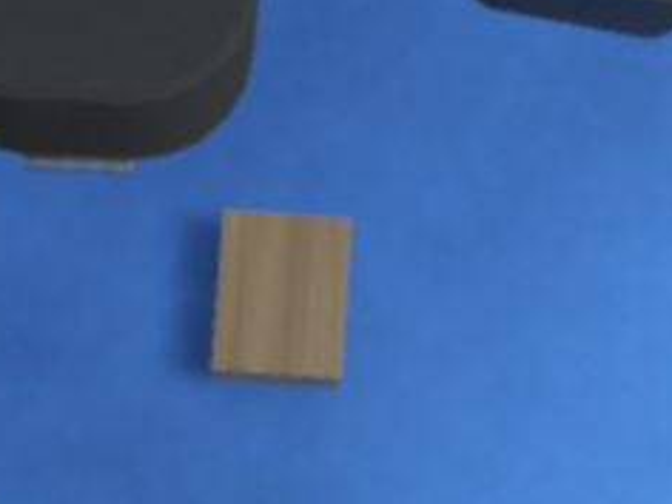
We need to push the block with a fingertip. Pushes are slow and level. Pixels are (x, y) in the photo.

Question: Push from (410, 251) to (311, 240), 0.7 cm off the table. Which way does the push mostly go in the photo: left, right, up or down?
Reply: left

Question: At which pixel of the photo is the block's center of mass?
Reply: (280, 299)

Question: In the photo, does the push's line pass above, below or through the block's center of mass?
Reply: Above it

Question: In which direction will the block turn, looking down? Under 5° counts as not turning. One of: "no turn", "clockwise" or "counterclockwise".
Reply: counterclockwise
